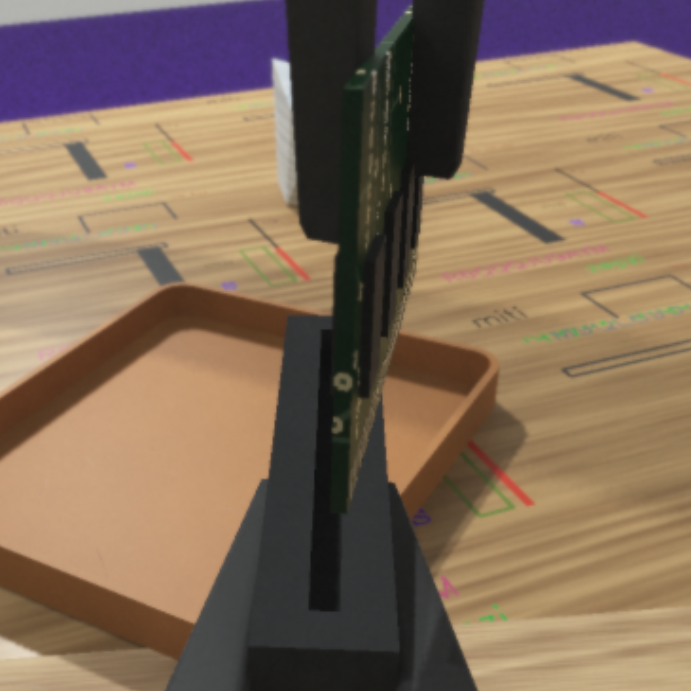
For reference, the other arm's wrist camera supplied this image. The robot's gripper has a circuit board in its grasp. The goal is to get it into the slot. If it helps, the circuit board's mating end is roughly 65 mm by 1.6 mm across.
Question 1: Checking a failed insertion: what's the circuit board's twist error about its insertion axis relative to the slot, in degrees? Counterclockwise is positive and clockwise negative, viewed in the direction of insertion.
-9.1°
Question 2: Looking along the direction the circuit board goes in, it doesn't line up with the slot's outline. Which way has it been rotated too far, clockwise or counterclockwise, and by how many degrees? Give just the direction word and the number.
clockwise 9.1
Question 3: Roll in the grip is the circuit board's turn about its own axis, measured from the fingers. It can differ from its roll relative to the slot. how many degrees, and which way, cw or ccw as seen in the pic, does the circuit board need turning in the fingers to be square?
17.2° cw
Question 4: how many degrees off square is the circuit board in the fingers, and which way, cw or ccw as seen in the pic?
17.2° ccw
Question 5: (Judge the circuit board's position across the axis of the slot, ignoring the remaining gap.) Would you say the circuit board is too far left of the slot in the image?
No
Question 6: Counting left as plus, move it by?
6.2 mm
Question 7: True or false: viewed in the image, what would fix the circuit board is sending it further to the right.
False
